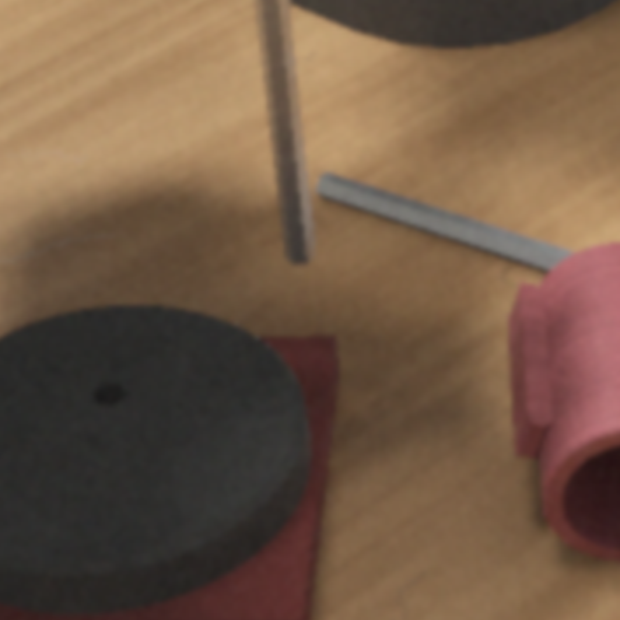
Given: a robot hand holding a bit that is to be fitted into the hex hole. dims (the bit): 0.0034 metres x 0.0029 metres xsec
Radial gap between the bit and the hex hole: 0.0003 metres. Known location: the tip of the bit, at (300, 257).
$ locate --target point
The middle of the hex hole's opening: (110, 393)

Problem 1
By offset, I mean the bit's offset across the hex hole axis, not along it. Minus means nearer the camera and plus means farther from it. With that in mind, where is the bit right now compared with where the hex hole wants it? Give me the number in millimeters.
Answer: +12 mm
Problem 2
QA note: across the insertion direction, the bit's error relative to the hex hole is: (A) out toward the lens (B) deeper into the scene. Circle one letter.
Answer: B
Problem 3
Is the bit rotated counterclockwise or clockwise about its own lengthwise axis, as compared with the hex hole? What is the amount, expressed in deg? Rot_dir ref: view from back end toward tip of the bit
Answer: Hard to tell from this view: somewhere between 25° clockwise and 16° counterclockwise. I'd look again from closer, or from another side.
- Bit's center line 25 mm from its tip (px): (276, 44)
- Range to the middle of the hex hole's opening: 21.7 cm
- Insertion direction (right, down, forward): [0.10, 0.65, 0.75]
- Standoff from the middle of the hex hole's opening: 0.005 m
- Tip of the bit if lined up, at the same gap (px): (102, 355)
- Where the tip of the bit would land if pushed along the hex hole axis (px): (304, 296)
